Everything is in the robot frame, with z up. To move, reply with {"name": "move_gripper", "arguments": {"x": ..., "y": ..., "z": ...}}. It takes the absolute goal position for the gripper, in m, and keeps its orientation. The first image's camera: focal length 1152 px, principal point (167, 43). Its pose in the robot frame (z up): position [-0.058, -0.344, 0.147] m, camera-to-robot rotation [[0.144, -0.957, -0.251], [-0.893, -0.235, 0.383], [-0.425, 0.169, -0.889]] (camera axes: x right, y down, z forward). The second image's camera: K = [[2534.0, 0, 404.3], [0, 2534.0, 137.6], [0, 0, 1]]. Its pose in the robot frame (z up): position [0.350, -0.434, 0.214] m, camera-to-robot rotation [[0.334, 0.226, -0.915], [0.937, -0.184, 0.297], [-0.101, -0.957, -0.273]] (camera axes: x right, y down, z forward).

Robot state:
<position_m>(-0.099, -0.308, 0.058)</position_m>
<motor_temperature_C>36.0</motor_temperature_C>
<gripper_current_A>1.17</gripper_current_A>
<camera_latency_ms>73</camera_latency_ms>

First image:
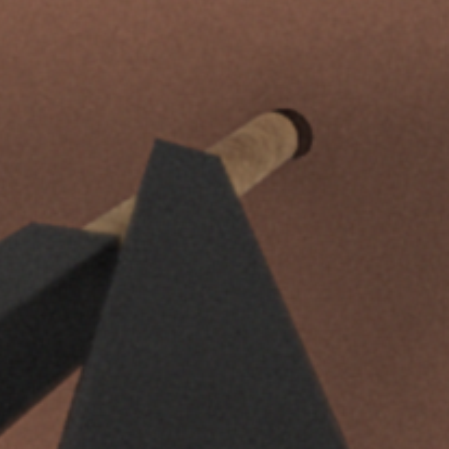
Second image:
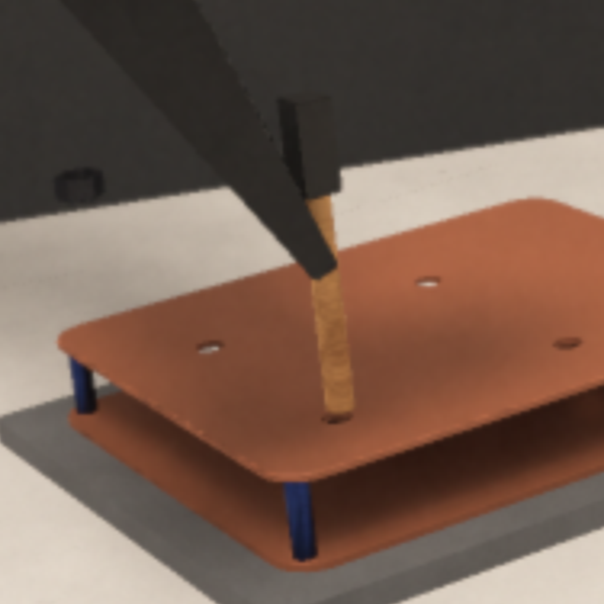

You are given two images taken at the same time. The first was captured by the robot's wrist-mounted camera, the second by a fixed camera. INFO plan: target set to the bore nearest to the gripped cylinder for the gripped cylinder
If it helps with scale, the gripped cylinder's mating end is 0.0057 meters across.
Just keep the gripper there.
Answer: {"name": "move_gripper", "arguments": {"x": -0.099, "y": -0.308, "z": 0.058}}
